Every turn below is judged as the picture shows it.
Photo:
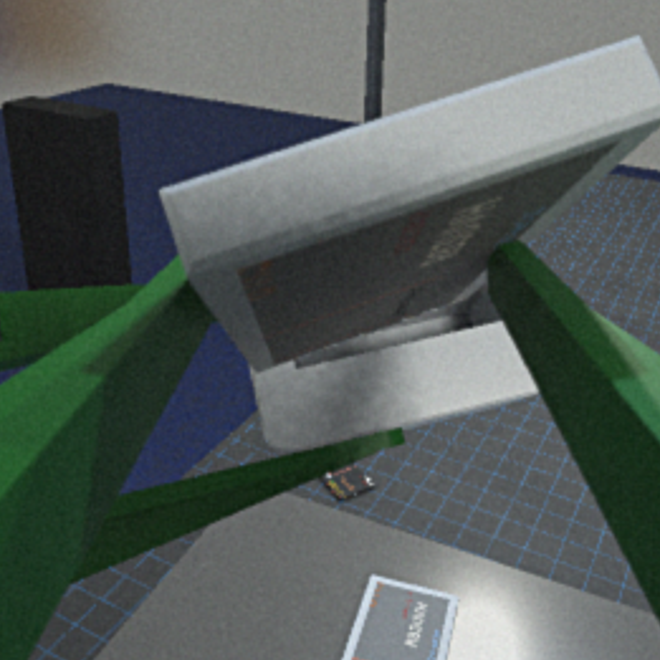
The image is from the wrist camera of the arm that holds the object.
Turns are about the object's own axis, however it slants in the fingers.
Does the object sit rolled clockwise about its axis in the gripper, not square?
No
